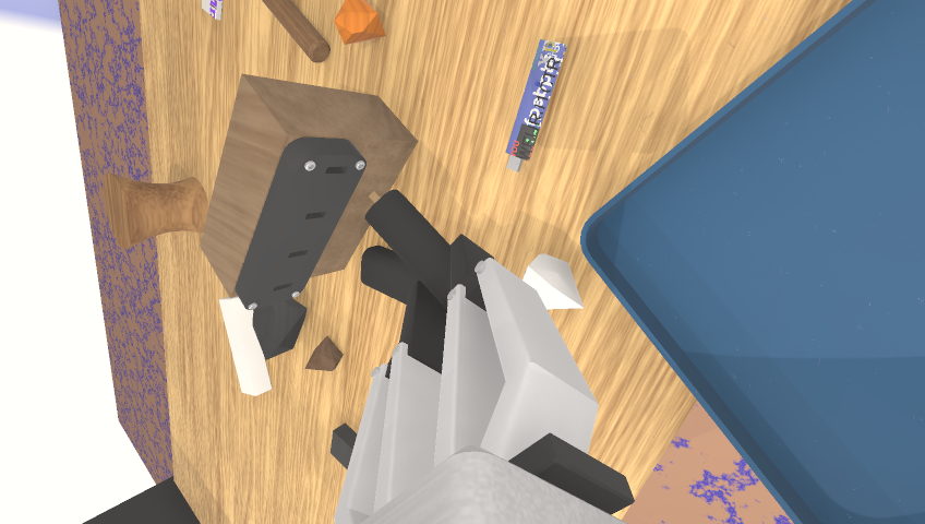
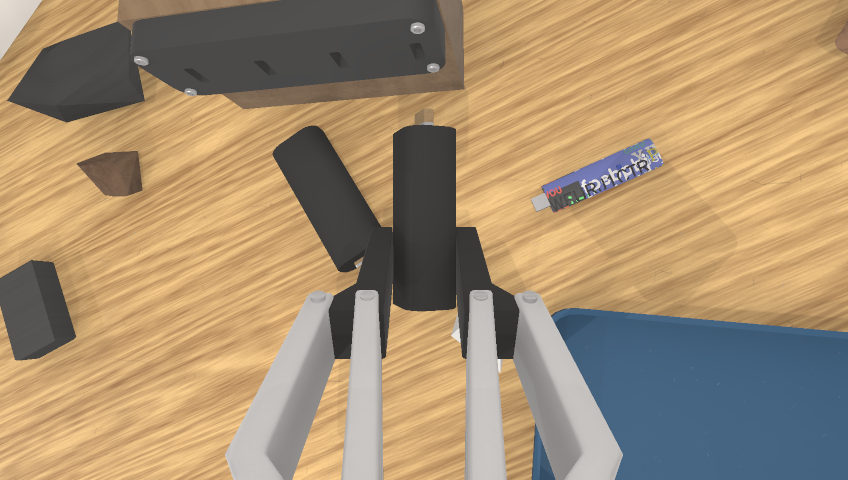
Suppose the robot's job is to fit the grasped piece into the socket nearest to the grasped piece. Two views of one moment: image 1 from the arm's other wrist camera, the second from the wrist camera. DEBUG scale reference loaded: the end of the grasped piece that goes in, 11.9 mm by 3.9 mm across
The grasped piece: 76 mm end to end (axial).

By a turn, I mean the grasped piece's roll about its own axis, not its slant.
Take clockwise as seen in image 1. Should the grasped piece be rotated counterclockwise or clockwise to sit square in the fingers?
counterclockwise

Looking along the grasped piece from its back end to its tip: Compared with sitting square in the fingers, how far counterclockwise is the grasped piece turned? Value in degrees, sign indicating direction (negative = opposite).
-20

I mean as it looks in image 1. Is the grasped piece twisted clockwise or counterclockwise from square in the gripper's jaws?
clockwise

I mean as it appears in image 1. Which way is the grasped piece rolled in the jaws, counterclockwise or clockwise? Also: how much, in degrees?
clockwise, 20°
